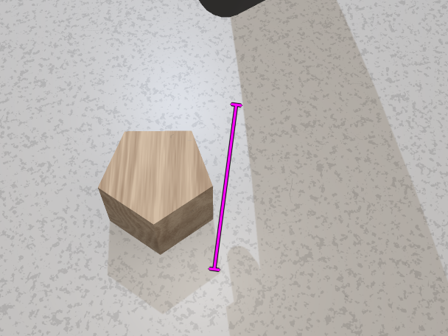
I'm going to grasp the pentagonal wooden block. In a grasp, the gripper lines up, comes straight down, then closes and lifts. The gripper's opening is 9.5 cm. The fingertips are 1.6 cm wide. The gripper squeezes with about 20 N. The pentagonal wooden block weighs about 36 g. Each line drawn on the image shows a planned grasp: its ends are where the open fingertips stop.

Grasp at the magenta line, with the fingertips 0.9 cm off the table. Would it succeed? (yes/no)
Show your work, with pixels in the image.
Open fingertips: (214, 269) and (236, 104)
Way in: clear.
The fingers overlap it by 2.5 cm from their tips.
They only catch its edge, so the first finger pushes it aside.
Answer: no
